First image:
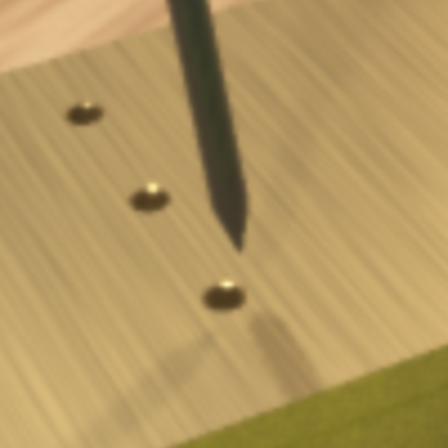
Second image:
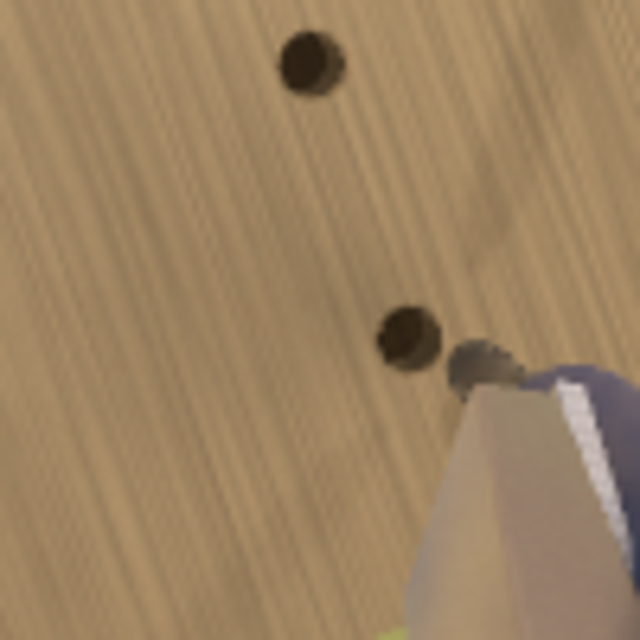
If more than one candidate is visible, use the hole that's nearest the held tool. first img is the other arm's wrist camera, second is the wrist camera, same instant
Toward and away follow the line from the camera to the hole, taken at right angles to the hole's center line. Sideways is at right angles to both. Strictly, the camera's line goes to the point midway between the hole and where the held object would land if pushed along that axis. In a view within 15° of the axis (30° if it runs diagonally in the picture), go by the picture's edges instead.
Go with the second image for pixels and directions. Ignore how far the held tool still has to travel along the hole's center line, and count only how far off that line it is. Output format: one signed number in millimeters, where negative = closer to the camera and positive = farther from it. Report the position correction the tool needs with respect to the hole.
-1.7
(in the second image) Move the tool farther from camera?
No
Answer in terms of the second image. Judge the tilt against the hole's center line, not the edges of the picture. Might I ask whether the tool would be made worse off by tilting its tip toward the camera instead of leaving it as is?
No
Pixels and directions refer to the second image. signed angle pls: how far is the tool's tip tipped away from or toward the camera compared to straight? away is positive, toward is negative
+7.1°
